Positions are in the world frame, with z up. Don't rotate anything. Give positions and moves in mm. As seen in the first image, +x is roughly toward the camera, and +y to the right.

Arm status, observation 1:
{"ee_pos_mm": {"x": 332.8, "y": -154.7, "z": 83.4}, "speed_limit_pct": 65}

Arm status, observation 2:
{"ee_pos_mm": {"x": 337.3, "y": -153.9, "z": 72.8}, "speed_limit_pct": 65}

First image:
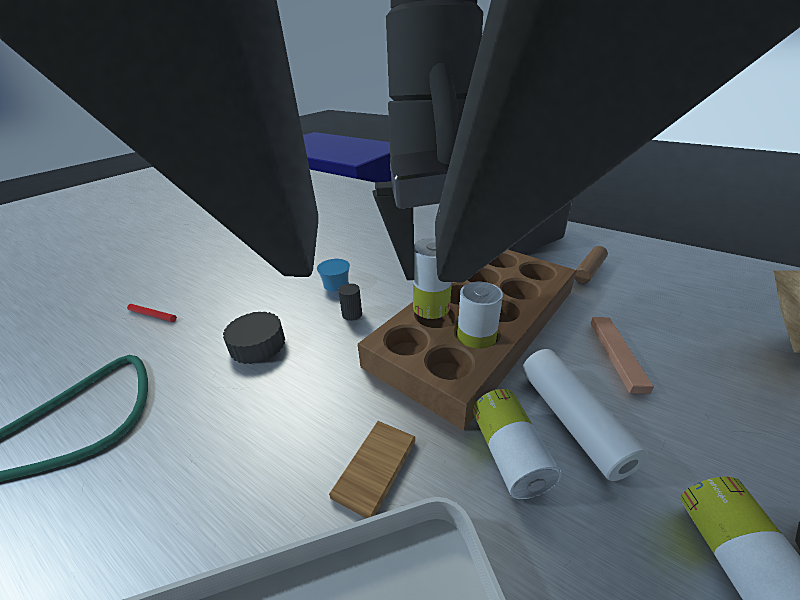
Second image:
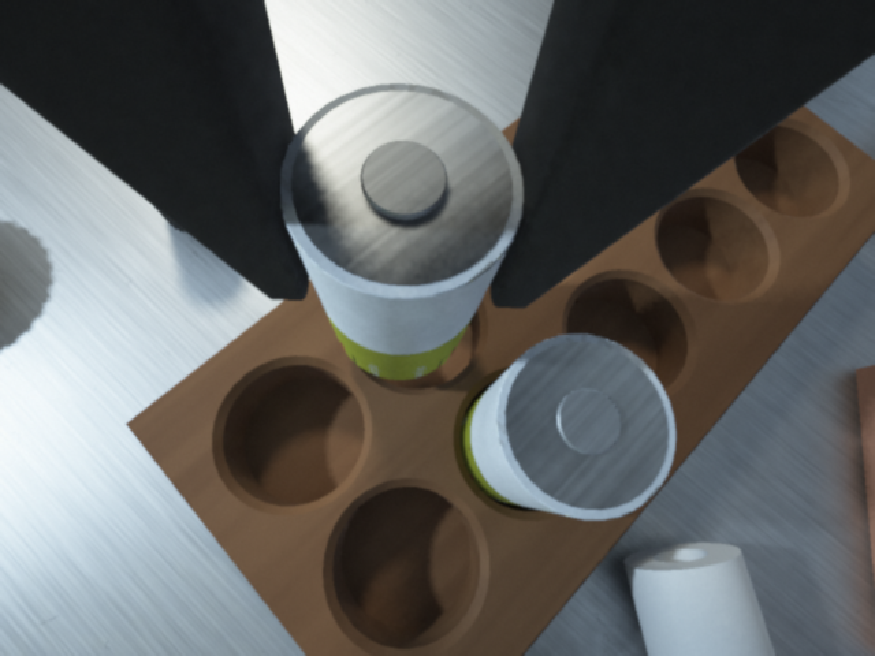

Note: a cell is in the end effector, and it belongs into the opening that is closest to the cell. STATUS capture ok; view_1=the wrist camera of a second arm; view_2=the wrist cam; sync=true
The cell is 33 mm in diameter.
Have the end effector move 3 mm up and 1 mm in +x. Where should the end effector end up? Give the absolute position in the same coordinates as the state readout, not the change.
{"x": 338.3, "y": -153.9, "z": 75.8}

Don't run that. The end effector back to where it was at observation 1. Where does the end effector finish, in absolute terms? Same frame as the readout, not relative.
{"x": 332.8, "y": -154.7, "z": 83.4}

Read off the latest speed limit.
65%
